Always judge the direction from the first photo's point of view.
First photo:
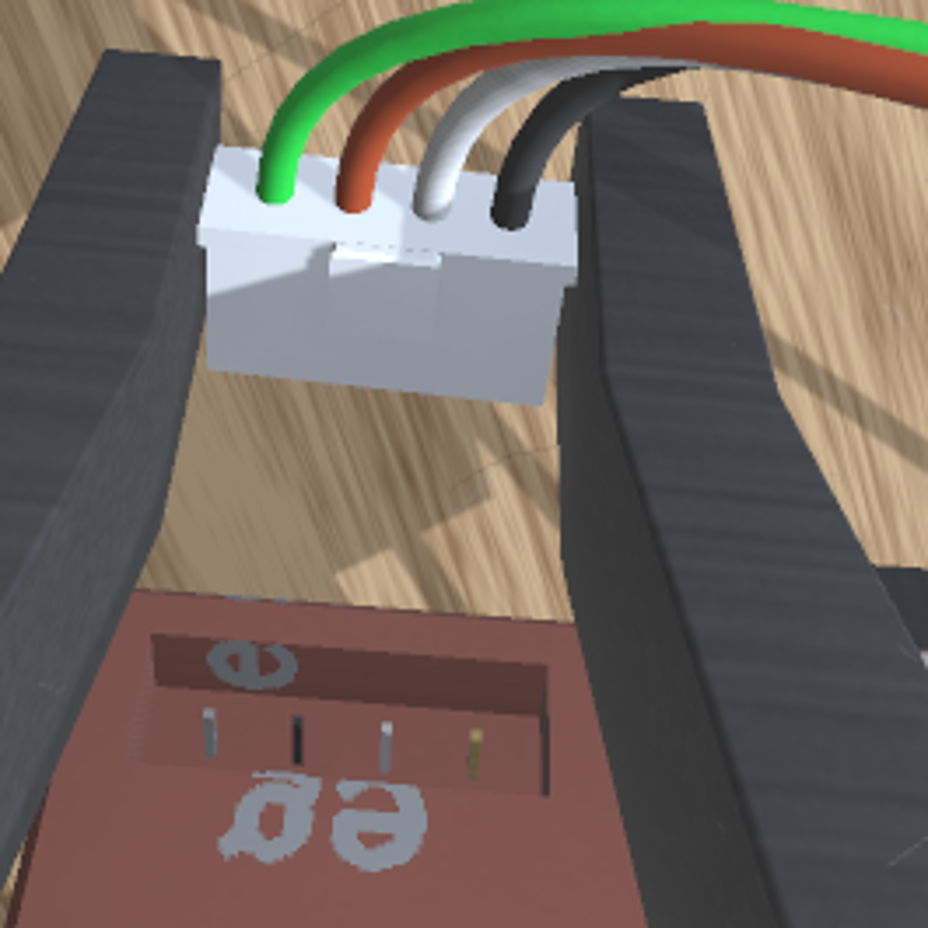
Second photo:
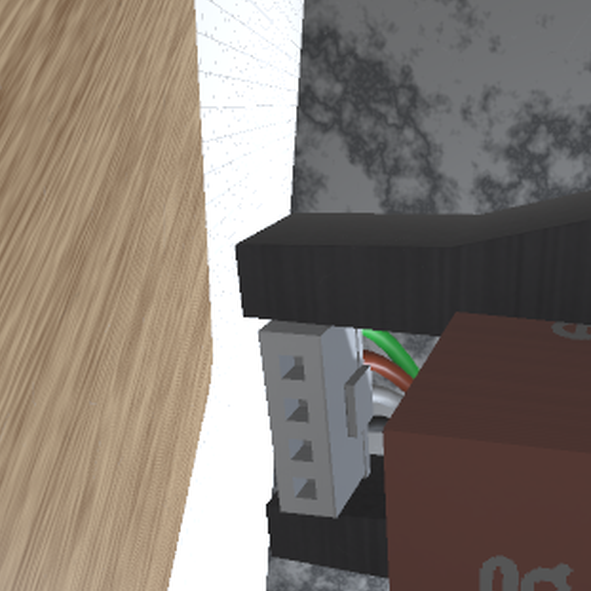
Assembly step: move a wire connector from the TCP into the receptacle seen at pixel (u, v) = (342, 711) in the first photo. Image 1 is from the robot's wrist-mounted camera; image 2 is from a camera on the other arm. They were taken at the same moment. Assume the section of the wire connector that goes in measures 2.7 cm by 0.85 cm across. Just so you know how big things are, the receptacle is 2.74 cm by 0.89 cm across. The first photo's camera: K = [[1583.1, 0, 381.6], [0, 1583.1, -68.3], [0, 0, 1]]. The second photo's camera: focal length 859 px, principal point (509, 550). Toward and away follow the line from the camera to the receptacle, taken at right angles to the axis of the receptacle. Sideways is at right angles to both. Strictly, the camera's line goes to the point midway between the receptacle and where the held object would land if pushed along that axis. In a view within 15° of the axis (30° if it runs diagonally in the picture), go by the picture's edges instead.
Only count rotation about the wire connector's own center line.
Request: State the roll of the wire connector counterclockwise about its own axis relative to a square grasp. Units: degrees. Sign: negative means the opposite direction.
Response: -1
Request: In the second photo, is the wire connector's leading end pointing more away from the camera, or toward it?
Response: toward
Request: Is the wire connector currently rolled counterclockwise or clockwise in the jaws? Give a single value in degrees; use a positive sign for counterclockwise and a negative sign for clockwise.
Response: -1
